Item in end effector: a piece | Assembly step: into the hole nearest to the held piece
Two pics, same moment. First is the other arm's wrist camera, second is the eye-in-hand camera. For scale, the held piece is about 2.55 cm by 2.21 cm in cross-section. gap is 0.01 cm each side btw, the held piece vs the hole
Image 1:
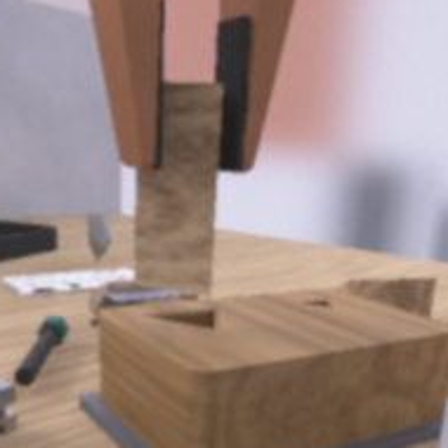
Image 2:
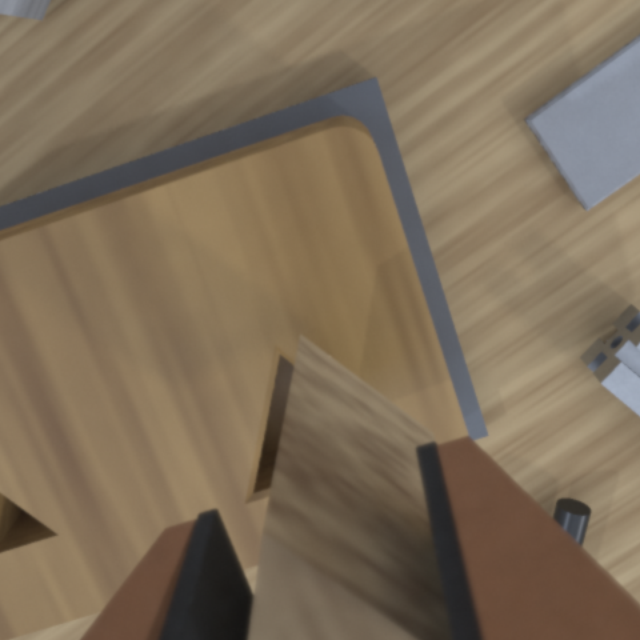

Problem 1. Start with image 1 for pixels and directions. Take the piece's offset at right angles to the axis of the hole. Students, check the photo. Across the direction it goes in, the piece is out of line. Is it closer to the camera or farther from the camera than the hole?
Closer
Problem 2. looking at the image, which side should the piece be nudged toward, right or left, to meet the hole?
right
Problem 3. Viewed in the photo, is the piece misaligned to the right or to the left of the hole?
Left
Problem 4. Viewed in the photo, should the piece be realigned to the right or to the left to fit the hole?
Right
